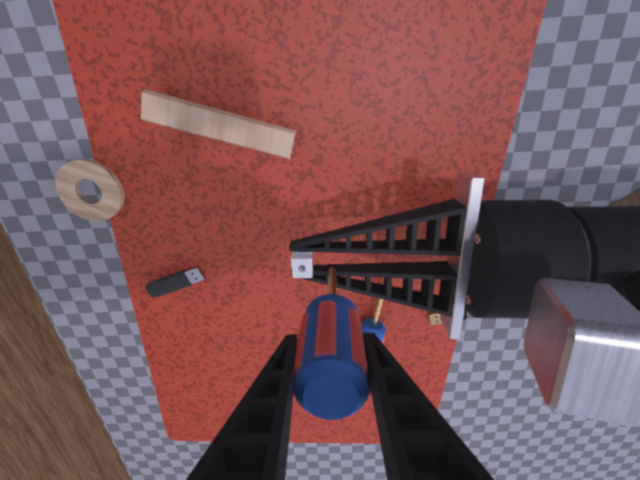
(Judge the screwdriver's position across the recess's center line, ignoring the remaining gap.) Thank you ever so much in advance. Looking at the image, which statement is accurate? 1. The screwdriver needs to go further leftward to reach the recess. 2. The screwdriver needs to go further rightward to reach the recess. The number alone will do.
1
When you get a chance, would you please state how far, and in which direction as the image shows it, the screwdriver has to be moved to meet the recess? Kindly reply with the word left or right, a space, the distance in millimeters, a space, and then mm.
left 16.0 mm
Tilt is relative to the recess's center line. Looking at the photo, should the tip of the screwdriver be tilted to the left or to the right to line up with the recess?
To the left.
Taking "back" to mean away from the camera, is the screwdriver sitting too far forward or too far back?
too far forward
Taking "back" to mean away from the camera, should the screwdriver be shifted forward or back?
back
